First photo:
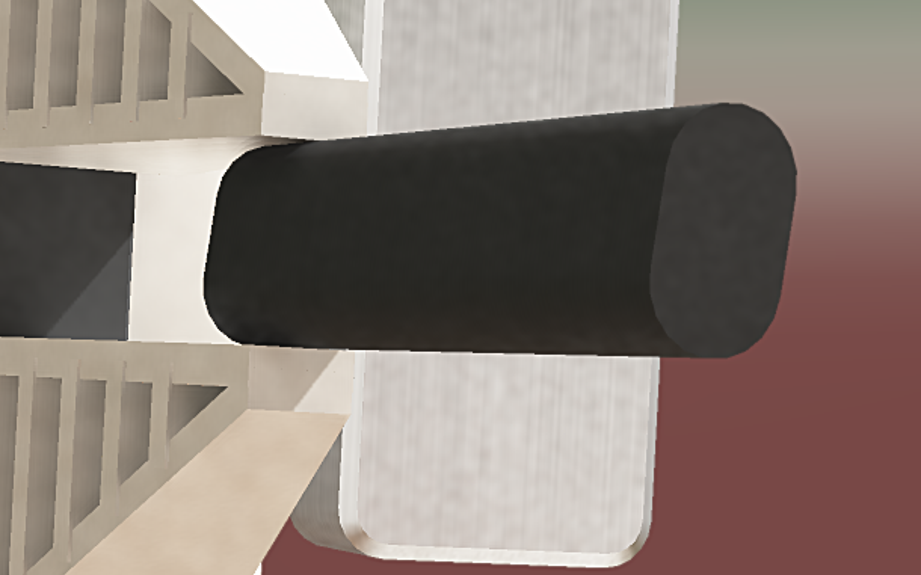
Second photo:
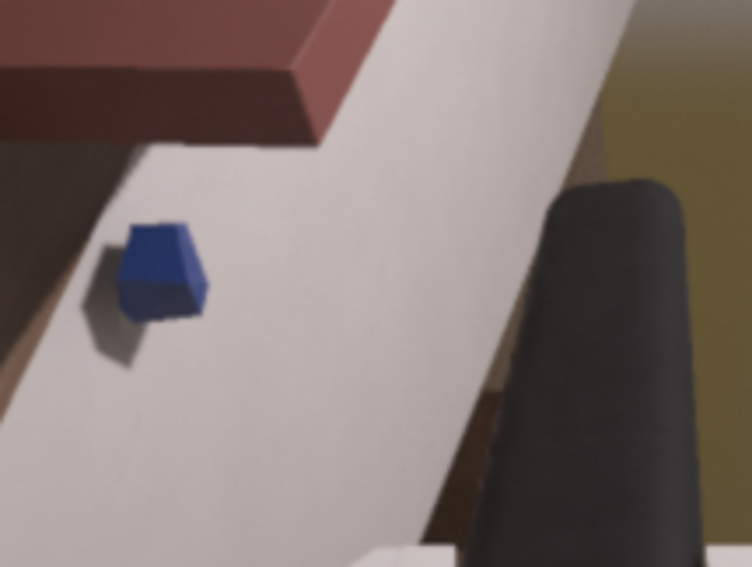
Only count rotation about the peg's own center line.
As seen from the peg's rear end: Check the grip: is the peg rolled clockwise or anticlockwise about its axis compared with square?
Anticlockwise
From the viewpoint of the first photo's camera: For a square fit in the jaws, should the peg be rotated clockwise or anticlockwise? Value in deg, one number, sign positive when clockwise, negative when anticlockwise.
-7
